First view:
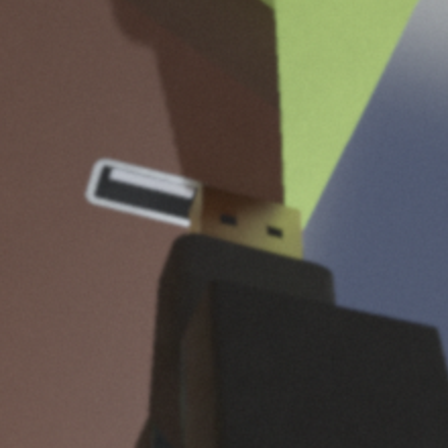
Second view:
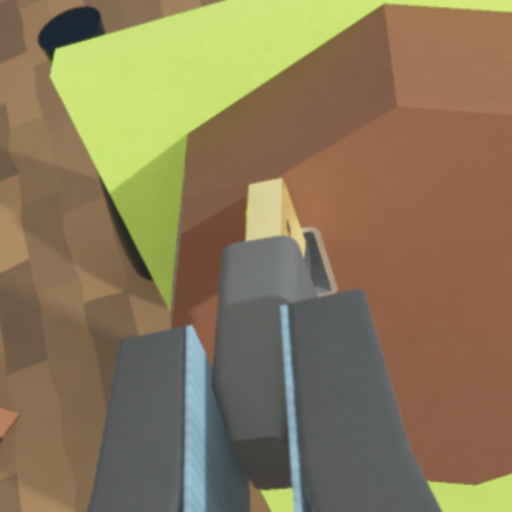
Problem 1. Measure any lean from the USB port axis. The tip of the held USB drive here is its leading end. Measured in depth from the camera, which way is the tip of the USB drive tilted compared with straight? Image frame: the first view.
Away from the camera
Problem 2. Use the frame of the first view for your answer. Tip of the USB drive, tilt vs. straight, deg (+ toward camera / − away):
-3°
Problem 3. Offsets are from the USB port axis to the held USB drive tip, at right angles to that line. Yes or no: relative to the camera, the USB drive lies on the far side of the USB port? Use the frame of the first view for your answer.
Yes
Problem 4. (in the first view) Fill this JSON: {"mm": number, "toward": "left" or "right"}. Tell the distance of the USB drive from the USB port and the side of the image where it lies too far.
{"mm": 10.8, "toward": "right"}
